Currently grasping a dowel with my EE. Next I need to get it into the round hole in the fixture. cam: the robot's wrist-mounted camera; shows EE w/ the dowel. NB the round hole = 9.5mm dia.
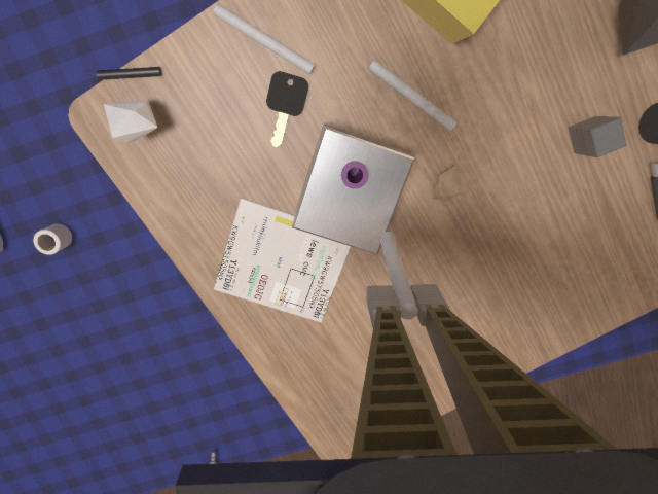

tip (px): (386, 237)
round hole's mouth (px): (354, 175)
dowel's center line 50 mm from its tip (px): (401, 286)
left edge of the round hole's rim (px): (346, 175)
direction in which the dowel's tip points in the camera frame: [0.00, -0.42, 0.91]
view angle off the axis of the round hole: 10 degrees
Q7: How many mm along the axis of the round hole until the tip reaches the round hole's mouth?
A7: Unclear when looking along the axis: roughly 23 to 51 mm. A side view would settle it.
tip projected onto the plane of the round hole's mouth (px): (377, 219)
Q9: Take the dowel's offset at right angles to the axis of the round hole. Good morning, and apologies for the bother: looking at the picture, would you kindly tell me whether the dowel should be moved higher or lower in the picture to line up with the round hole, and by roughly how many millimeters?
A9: Higher, by 26 mm
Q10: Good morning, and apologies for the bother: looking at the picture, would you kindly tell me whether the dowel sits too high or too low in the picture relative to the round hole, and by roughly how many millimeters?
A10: Too low, by 26 mm
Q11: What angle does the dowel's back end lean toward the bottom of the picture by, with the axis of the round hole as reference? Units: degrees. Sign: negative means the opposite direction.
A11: 8
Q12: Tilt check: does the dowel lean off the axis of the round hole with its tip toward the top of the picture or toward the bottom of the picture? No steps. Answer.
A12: up
